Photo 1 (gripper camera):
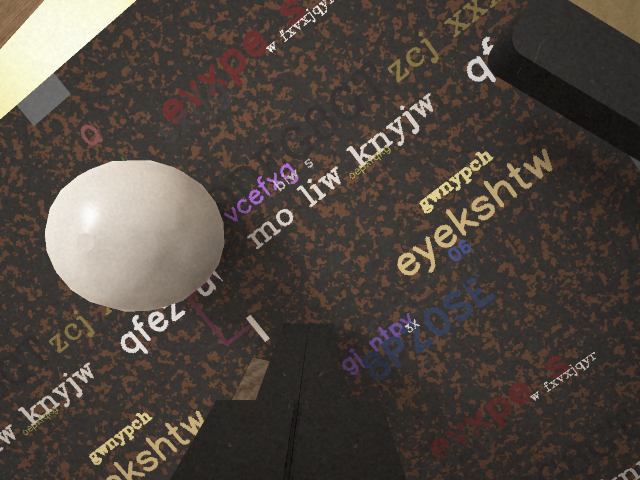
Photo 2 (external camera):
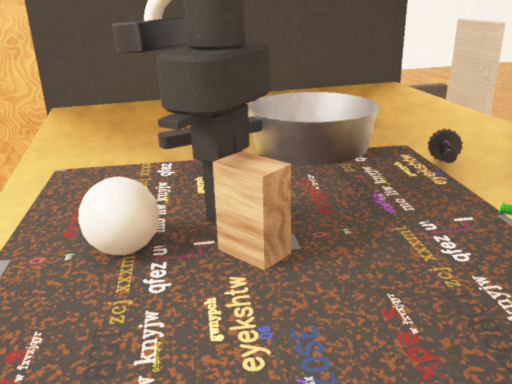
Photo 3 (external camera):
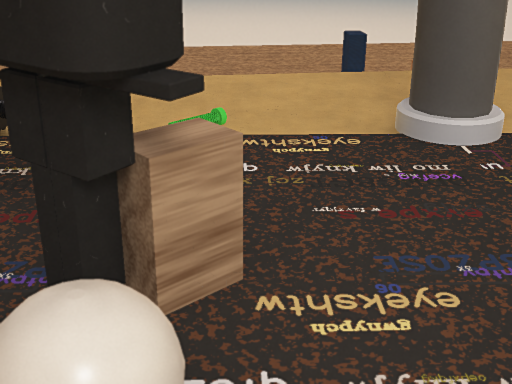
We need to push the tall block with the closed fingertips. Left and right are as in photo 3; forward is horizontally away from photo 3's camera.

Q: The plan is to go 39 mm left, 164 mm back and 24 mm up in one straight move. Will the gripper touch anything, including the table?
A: Yes.
